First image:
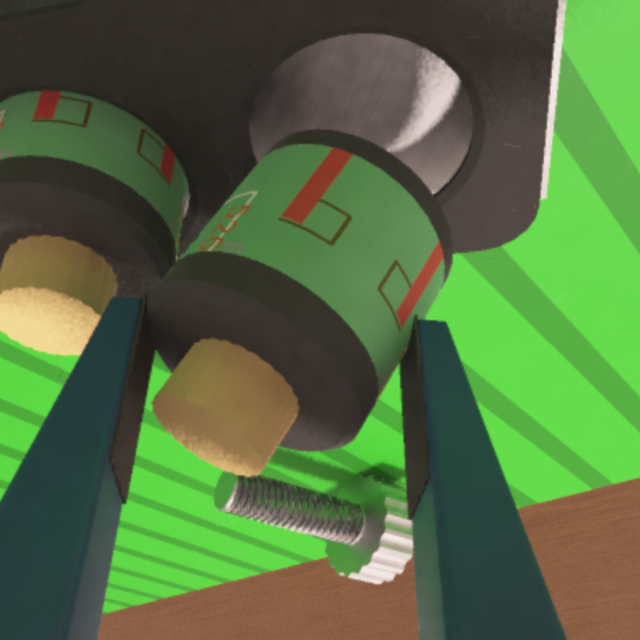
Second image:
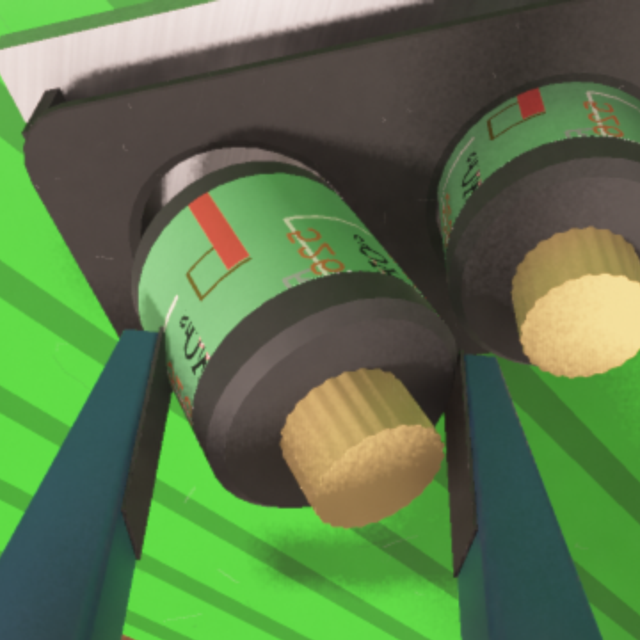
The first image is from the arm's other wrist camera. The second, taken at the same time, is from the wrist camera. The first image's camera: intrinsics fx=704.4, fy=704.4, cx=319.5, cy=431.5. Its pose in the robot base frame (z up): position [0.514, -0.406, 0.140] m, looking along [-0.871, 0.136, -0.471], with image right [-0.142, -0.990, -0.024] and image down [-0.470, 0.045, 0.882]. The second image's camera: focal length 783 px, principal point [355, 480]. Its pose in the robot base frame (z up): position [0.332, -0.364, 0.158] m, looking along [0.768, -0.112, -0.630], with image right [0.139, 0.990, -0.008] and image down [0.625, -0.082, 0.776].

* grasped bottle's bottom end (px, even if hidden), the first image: [356, 221]
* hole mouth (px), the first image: [360, 145]
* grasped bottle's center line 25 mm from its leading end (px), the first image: [293, 311]
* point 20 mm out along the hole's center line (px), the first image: [360, 221]
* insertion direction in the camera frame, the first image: [0.02, -0.88, 0.47]
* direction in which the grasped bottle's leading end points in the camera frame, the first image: [0.47, -0.77, 0.43]
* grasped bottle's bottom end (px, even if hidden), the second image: [243, 266]
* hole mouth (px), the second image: [251, 256]
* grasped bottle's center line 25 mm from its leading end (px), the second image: [299, 352]
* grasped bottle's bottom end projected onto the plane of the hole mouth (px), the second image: [250, 225]
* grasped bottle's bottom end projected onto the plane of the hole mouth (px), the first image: [356, 173]
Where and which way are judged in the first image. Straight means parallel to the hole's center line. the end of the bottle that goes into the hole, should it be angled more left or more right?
left
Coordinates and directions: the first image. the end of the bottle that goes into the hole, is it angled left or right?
right
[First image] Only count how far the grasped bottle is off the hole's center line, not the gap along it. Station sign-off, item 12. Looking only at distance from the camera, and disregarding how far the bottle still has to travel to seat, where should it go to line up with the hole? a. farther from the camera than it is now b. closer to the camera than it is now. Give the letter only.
b
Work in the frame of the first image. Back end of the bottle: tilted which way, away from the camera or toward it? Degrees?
Toward the camera, 2.4°
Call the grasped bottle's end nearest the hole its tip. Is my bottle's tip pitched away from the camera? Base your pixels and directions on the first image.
Yes.
